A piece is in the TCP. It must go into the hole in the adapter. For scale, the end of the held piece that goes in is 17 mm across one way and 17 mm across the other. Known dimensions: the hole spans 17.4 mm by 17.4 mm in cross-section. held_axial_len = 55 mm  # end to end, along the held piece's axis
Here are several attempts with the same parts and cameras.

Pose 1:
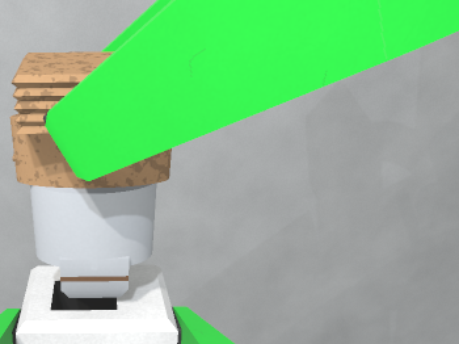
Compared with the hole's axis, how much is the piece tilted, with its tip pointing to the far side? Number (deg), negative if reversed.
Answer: 7
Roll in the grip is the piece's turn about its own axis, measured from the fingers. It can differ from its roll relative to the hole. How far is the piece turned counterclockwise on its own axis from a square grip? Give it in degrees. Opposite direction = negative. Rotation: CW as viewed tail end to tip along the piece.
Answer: 0
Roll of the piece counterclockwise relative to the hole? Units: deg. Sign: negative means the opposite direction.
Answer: 0
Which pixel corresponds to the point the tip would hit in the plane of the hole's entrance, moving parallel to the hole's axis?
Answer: (94, 293)

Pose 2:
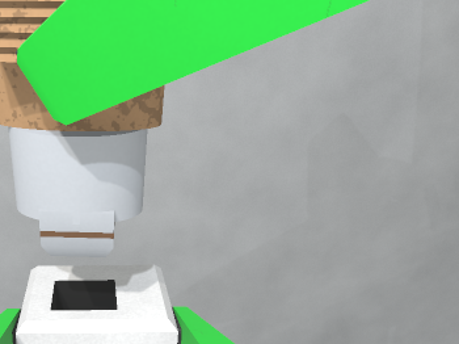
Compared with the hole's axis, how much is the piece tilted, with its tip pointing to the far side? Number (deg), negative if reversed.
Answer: 9
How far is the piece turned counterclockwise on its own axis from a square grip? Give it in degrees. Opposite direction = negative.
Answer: 0
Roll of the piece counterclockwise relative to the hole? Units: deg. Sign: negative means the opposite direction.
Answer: -3
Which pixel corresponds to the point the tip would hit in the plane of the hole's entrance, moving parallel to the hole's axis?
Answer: (81, 300)

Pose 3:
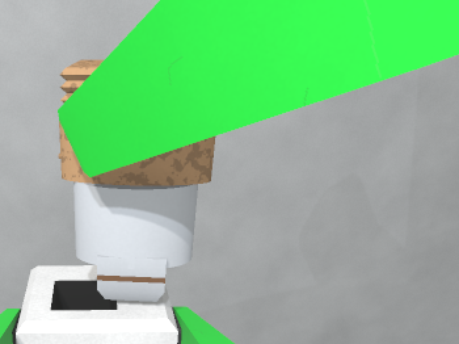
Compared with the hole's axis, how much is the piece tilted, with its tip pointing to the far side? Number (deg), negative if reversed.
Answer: 0
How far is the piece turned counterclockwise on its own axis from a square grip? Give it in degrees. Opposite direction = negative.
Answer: 25
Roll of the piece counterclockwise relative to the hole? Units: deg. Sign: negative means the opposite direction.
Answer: -7
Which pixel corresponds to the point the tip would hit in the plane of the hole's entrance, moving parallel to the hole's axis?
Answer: (132, 295)
